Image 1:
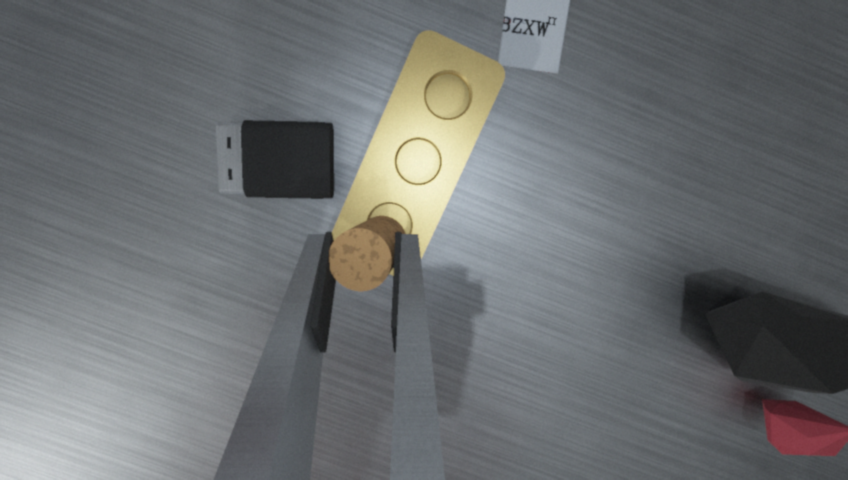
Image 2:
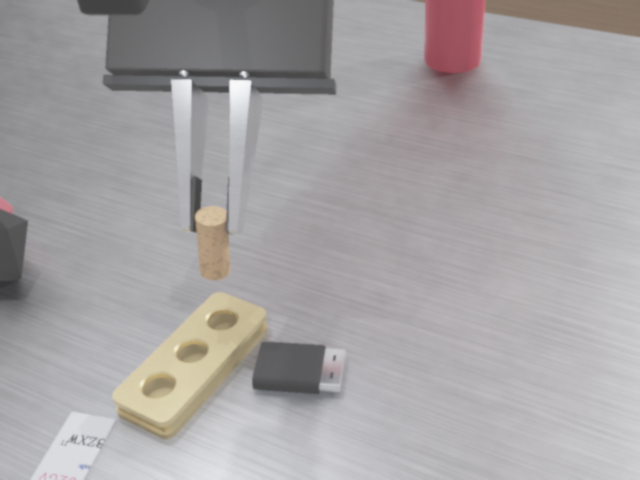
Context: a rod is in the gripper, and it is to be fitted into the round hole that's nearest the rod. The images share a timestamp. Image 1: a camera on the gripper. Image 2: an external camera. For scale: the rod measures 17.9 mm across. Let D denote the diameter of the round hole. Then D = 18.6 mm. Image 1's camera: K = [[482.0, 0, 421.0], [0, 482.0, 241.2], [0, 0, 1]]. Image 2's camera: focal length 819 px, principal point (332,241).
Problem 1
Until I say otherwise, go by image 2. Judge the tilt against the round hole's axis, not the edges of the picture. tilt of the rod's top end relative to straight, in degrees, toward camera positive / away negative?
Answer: +2°

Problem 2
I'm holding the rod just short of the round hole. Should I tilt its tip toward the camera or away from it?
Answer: Toward the camera.

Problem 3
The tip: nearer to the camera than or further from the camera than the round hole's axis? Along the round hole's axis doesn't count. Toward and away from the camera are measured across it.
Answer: further

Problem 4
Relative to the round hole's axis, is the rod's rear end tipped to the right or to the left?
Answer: right

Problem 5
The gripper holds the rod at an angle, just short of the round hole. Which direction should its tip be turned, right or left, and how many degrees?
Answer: Right, 4 degrees

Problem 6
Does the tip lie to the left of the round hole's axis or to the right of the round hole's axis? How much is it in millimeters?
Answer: 0 mm

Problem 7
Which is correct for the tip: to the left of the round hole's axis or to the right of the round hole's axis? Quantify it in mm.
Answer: 0 mm
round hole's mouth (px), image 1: (389,225)
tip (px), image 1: (382,240)
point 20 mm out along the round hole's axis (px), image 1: (386,231)
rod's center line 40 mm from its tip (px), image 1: (359,259)
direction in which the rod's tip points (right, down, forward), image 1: [0.08, -0.14, 0.99]
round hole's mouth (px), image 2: (222,318)
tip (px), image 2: (215,270)
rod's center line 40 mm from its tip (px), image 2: (211,216)
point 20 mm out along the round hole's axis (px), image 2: (218,294)
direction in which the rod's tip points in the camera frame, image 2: [-0.04, 0.78, 0.63]
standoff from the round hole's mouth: 38 mm
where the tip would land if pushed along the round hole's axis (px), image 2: (222,317)
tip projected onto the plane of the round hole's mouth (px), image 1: (389,227)

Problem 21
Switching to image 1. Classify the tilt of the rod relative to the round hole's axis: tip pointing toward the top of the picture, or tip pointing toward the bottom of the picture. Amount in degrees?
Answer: 0°
